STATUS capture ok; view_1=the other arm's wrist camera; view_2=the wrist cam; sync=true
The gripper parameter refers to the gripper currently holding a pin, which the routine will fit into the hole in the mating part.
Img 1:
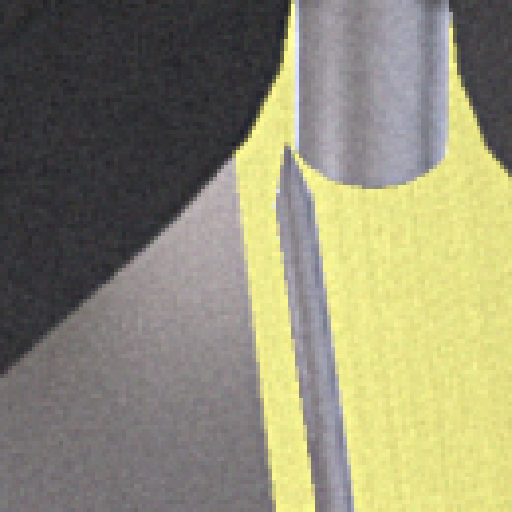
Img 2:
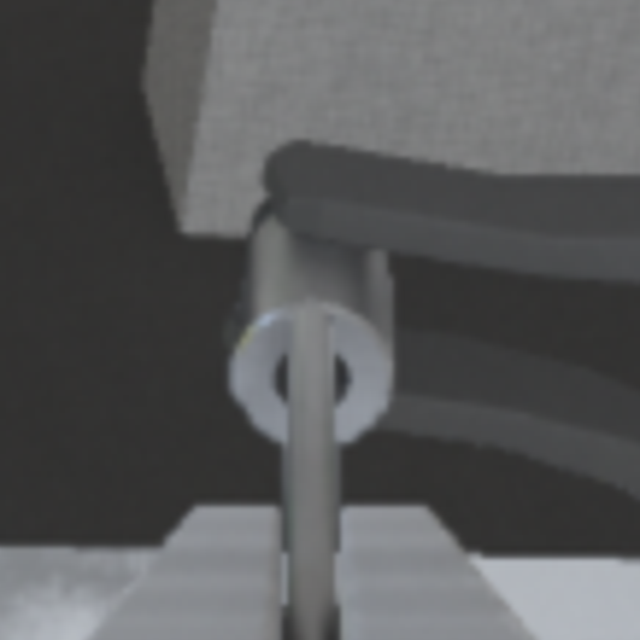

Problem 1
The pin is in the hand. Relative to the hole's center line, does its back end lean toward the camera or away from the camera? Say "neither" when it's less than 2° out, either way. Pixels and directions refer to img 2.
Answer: away
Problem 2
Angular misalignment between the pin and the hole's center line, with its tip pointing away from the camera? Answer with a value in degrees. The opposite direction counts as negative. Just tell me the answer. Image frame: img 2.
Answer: -8
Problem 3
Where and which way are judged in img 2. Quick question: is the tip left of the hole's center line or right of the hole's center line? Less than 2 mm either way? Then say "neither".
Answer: neither
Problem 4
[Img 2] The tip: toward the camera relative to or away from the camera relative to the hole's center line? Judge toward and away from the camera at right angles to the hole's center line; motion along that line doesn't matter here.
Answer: toward
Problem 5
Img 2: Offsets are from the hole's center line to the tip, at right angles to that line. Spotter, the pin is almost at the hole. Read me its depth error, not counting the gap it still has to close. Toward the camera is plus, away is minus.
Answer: +5.8 mm
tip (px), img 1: [286, 145]
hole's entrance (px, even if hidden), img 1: [371, 147]
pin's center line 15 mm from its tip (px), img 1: [314, 355]
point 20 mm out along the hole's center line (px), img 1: [369, 421]
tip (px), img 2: [311, 297]
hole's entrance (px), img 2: [311, 379]
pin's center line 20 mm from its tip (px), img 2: [311, 487]
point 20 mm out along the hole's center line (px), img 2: [305, 533]
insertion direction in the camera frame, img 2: [0.02, -0.40, 0.92]
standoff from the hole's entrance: 0.8 mm
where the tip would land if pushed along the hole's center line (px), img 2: [311, 292]
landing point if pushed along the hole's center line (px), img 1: [286, 133]
